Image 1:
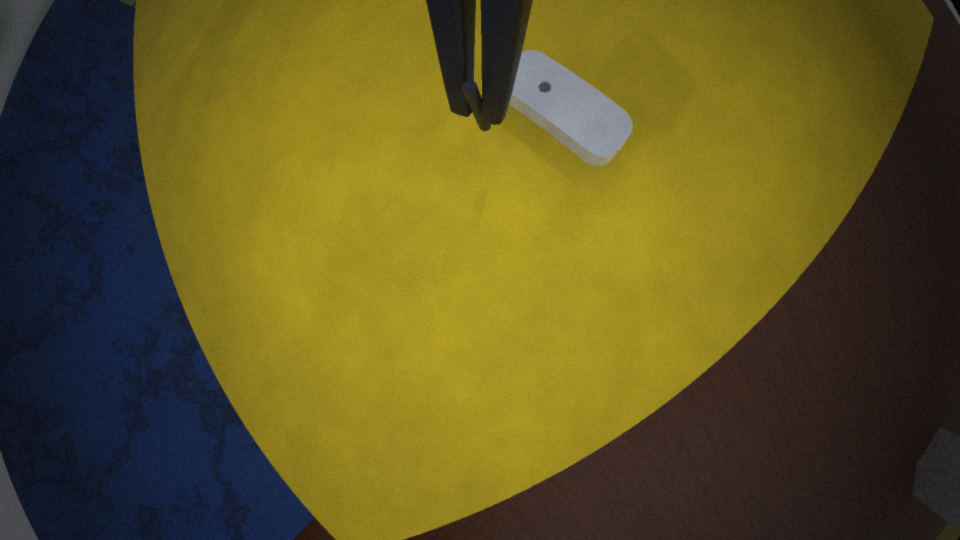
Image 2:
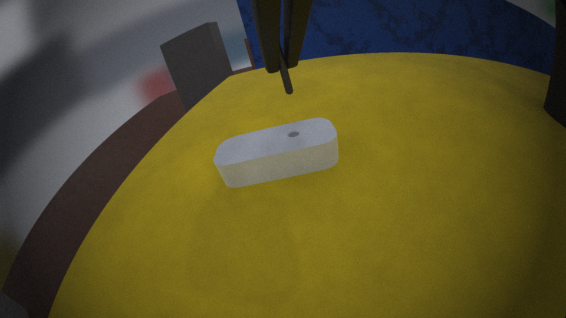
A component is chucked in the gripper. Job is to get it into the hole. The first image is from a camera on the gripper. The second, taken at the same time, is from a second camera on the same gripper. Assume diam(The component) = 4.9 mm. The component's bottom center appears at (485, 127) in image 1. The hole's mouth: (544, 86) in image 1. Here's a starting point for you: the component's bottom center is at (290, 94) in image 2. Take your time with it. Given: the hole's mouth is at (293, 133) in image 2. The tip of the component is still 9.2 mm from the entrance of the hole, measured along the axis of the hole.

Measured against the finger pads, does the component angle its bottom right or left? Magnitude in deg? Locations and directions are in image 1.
Left, 3.0 deg

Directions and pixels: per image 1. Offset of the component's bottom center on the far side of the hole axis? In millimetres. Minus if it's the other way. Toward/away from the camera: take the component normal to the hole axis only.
-19.4

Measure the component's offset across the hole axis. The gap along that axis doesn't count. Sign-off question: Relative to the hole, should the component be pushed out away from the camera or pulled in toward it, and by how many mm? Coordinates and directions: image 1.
Out away from the camera, 19.4 mm
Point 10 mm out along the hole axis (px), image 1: (544, 75)
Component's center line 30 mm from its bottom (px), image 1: (472, 96)
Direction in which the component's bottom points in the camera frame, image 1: [0.16, -0.07, 0.98]
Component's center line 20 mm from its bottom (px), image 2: (281, 64)
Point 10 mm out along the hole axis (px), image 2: (289, 116)
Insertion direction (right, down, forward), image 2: [0.23, 0.77, 0.60]
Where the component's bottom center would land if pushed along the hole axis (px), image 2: (293, 107)
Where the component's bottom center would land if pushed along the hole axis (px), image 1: (489, 135)
